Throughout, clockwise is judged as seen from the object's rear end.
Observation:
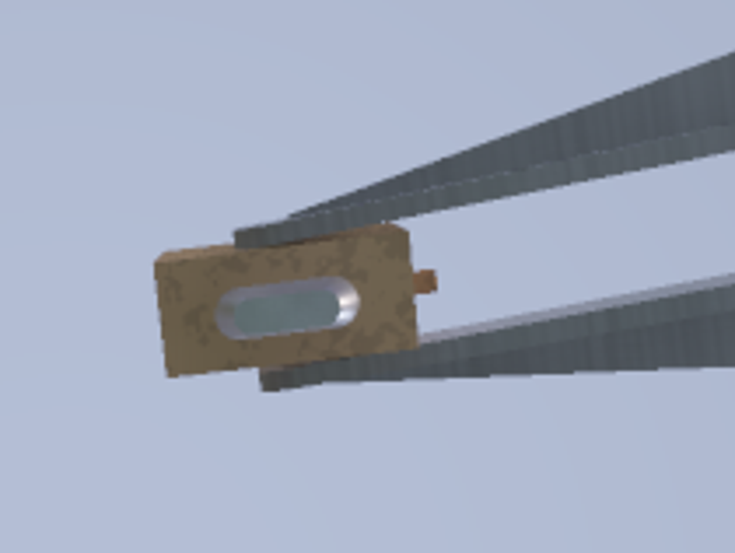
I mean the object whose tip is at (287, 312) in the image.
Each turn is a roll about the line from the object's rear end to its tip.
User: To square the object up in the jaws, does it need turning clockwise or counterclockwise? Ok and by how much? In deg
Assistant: 4.2° clockwise
